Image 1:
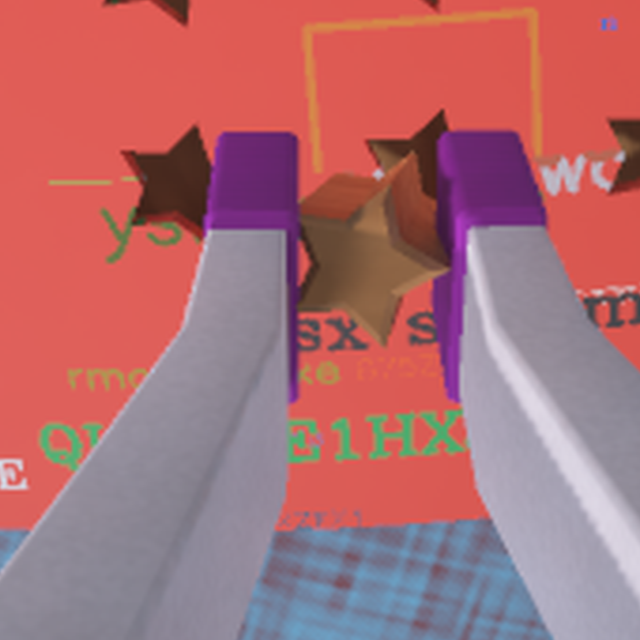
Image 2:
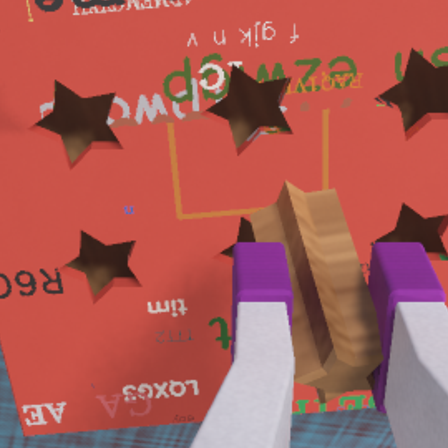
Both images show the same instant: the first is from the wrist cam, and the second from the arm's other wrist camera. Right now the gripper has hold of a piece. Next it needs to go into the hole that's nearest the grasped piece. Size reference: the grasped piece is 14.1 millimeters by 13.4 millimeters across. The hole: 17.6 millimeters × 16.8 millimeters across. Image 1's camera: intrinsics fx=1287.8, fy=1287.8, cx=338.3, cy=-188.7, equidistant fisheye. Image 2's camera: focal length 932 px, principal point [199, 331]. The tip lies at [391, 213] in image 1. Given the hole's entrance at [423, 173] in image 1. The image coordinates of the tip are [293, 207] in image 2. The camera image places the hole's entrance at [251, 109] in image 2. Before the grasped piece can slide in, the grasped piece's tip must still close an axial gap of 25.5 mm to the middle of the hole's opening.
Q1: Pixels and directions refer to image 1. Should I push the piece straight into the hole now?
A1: No. Tilt the piece's back end 4 degrees right and 18 degrees away from the camera, pivoting on its tip. Roll it 5 degrees counterclockwise, as seen from its back end. Shift the piece 4.2 mm right and 6.6 mm away from the camera. Then slide it straight in.

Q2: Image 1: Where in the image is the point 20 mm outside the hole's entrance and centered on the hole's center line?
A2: [433, 241]

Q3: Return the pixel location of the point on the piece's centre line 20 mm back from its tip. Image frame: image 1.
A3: [374, 242]

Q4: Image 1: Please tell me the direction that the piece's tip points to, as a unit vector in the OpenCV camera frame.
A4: [0.12, 0.17, 0.98]

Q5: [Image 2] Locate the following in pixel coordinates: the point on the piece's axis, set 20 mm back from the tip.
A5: [321, 303]

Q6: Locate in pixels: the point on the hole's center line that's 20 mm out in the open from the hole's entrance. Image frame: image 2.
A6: [260, 158]

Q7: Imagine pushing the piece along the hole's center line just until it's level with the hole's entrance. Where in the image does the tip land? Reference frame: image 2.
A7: [277, 140]

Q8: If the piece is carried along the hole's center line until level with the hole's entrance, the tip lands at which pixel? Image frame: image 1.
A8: [385, 129]

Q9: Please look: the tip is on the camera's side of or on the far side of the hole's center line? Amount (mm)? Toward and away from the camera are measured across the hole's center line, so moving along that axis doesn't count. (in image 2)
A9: 7.1 mm to the far side

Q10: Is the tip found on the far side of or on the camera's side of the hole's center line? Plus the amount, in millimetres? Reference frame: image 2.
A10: 7.1 mm to the far side
